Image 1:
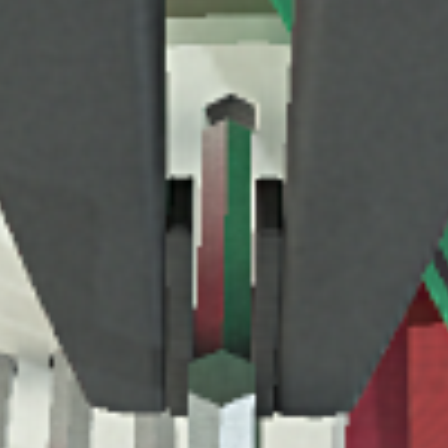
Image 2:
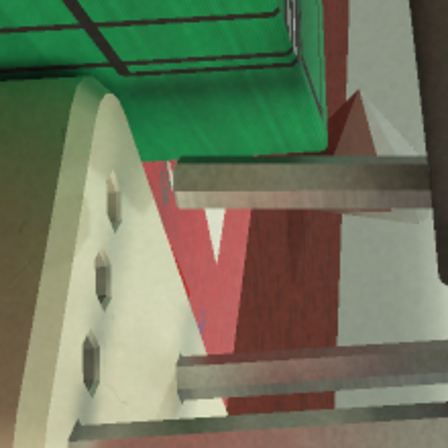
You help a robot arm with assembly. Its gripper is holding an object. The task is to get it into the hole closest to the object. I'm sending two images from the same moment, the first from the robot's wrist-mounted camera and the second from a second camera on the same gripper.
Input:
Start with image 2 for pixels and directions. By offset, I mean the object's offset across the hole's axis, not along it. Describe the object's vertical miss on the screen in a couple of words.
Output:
Too far up

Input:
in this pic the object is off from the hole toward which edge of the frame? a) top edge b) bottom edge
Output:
a

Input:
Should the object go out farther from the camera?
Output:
Yes

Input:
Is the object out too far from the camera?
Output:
No

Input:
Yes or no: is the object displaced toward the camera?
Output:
Yes

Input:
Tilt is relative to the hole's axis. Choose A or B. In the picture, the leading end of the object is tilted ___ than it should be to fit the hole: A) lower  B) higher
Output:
B

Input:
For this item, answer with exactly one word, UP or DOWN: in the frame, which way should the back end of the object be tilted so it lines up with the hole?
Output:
UP
